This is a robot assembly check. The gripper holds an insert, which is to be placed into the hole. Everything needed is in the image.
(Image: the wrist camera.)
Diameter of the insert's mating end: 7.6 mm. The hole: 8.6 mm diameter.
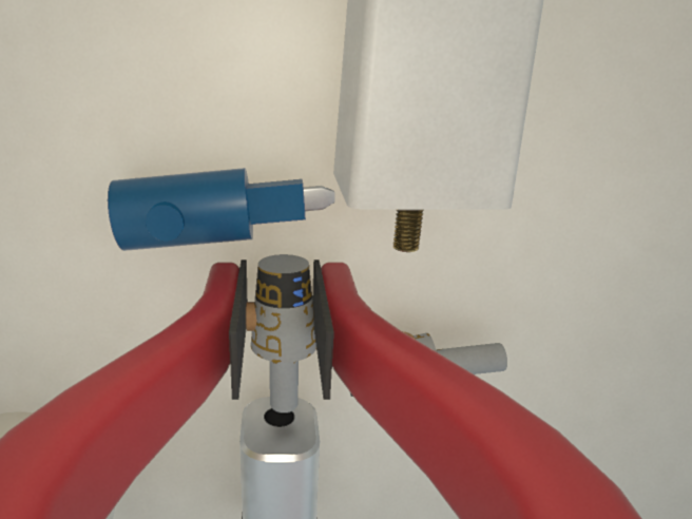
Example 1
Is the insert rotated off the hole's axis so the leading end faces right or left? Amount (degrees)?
right, 1°
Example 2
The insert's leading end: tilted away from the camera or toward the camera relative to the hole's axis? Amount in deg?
toward, 1°
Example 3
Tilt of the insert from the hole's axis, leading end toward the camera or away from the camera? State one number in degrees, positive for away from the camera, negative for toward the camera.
-1
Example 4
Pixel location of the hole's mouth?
[279, 416]
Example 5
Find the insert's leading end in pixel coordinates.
[284, 404]
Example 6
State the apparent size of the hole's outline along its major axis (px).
31 px
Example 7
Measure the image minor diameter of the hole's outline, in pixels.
20 px
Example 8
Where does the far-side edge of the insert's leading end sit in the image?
[284, 395]
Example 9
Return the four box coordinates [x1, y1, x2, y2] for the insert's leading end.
[270, 395, 297, 412]
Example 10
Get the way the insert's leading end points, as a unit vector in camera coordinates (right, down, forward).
[0.01, 0.91, 0.41]
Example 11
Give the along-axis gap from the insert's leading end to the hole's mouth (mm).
4 mm
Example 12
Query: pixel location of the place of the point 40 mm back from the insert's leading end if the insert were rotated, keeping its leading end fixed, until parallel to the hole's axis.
[285, 267]
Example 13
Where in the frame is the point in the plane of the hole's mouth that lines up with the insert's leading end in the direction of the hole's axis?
[283, 417]
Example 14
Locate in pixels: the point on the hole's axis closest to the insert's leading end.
[279, 403]
